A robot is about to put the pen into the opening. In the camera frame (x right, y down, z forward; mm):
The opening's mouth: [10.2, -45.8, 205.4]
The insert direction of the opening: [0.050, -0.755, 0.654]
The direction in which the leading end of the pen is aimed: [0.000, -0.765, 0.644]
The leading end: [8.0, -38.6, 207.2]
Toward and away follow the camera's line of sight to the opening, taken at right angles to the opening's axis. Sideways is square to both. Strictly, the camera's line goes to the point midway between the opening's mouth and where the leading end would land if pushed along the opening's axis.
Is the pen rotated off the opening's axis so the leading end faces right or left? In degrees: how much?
Left, 3°
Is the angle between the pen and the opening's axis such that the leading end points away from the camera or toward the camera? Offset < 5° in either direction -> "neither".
neither
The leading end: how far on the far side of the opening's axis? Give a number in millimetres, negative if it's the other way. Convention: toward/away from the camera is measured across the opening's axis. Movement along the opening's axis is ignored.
6.1
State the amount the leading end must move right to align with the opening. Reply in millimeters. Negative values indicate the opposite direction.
2.0
